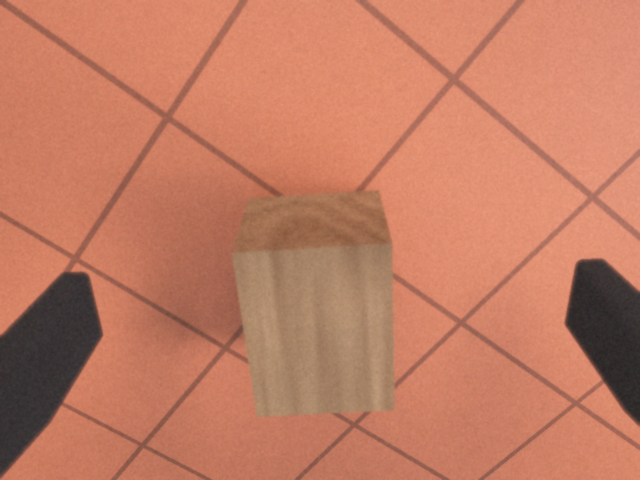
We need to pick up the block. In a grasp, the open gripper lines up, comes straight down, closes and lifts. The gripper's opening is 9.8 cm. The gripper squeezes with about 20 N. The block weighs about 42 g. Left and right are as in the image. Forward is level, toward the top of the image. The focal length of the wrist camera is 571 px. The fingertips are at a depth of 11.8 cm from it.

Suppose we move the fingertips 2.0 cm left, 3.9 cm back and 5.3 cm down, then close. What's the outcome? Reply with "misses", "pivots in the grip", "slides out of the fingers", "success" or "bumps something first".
success

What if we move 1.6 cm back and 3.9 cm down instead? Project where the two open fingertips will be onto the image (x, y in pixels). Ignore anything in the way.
[155, 278] and [504, 270]

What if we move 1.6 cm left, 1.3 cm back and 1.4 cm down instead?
[61, 318] and [470, 309]
